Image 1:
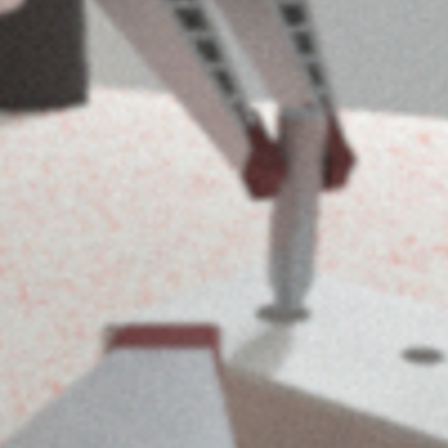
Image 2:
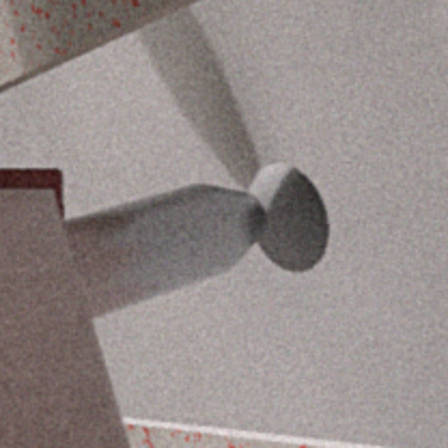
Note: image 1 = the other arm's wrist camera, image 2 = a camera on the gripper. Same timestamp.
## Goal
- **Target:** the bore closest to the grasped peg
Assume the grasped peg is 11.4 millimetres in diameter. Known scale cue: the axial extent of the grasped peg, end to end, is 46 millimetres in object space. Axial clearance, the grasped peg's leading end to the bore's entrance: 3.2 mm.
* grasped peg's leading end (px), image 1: (288, 304)
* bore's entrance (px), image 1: (283, 313)
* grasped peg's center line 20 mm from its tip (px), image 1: (294, 223)
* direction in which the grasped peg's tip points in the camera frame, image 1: [-0.06, 0.95, 0.31]
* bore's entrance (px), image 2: (286, 217)
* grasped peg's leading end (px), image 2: (250, 215)
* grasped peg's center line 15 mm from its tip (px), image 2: (152, 246)
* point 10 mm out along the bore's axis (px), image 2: (226, 236)
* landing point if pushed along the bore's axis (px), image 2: (269, 210)
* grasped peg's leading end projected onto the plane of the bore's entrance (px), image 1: (288, 317)
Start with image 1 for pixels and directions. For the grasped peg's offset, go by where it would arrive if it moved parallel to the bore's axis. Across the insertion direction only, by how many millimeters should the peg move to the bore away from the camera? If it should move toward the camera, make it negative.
+3 mm
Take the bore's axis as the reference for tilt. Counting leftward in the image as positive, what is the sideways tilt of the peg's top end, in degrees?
-3°
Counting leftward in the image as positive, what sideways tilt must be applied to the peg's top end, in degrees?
3°
